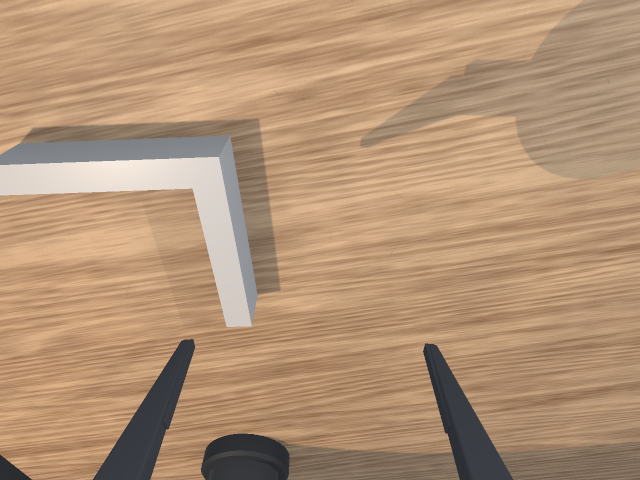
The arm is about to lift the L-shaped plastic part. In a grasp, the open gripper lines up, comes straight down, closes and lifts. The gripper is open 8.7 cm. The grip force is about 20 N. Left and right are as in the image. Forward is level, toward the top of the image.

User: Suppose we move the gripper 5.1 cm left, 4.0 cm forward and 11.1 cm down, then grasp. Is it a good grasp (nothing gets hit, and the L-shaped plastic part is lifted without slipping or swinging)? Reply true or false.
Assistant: false
